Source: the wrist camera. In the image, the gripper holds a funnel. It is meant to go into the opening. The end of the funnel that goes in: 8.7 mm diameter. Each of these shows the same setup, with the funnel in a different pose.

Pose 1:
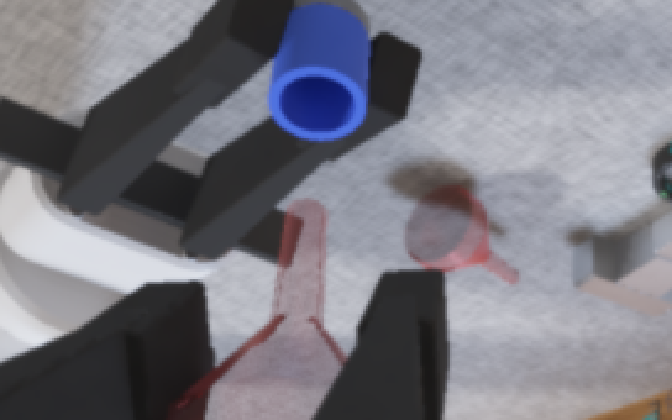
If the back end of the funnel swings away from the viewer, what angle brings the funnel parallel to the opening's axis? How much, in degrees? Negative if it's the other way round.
0
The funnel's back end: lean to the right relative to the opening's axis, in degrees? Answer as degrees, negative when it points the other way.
0
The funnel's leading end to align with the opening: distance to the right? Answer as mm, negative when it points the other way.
0
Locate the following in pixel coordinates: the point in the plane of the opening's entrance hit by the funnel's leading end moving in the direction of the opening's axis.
[317, 104]
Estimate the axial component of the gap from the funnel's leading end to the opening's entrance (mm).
28 mm

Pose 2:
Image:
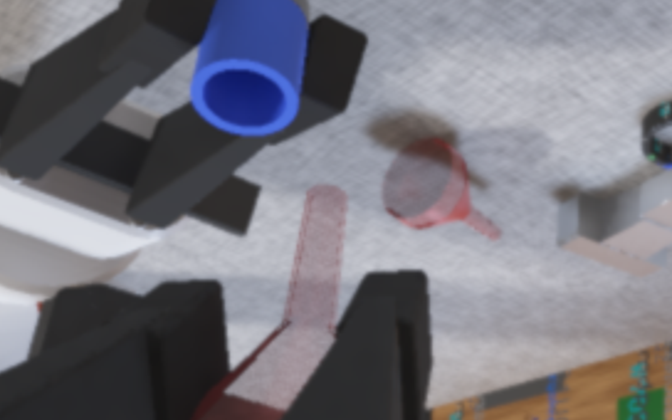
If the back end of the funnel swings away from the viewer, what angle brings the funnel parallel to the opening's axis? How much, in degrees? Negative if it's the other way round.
-6
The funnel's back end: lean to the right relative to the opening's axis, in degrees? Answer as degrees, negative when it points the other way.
-1
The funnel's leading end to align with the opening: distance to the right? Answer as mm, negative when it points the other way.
-16
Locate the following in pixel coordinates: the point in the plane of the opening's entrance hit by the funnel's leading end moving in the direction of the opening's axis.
[334, 129]
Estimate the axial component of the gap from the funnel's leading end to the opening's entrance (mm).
15 mm

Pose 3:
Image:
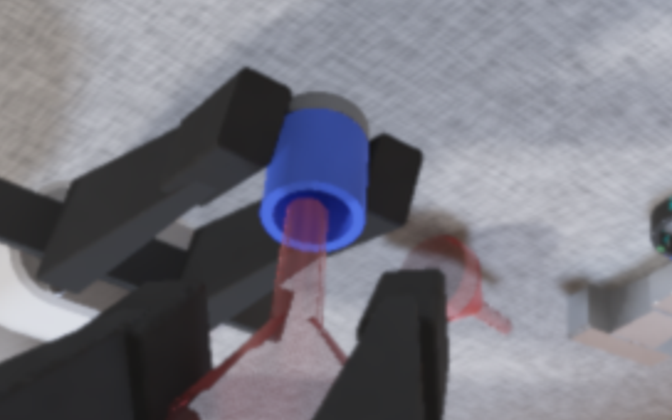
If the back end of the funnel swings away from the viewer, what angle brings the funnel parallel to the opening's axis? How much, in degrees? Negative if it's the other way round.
0
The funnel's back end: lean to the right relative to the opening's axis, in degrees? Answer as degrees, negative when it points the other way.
0
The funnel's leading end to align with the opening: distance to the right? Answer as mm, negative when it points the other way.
1
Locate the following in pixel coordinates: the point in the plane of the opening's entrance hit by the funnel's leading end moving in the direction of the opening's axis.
[308, 199]
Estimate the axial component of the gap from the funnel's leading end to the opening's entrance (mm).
3 mm

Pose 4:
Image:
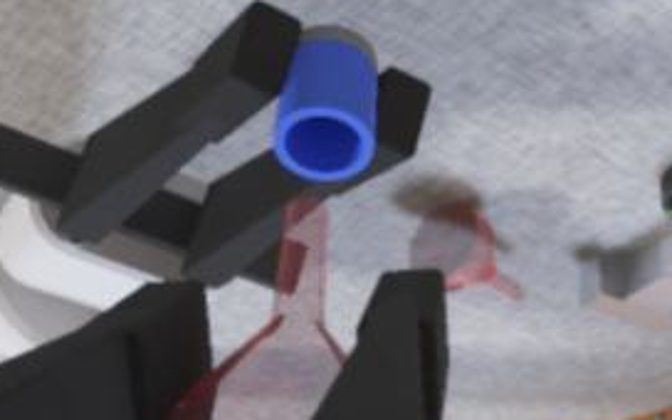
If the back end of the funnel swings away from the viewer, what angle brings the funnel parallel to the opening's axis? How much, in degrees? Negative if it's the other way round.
0
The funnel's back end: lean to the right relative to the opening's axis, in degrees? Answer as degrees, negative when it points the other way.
0
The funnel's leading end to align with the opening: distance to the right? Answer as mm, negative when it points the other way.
2
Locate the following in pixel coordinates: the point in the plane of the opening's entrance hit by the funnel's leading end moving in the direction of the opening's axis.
[314, 144]
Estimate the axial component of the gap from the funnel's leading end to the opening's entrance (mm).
17 mm

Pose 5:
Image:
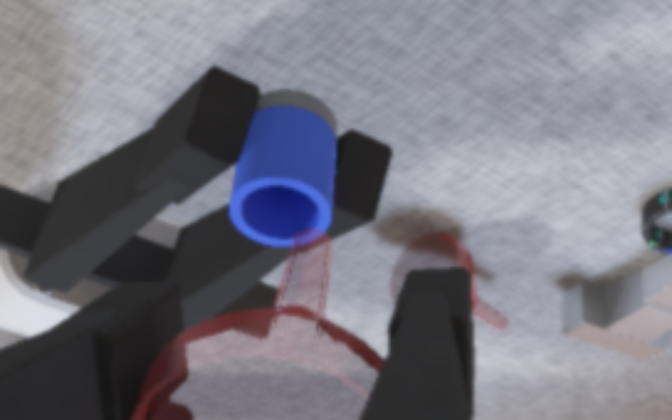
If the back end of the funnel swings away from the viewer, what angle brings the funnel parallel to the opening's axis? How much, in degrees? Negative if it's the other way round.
17
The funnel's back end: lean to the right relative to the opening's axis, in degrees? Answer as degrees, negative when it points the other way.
-4
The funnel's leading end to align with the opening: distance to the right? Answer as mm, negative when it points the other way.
-6
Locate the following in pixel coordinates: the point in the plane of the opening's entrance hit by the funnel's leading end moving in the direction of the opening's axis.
[315, 213]
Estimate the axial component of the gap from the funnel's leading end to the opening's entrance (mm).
8 mm

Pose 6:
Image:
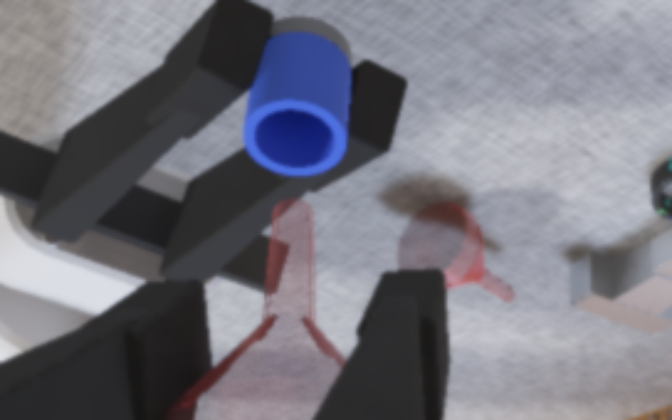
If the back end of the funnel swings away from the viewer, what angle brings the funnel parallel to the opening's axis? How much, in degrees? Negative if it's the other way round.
1
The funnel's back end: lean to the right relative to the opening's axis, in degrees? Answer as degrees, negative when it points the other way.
2
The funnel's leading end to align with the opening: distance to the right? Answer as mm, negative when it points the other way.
-1
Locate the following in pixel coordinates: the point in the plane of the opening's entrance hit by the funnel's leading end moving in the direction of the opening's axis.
[299, 155]
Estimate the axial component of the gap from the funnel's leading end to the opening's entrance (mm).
14 mm
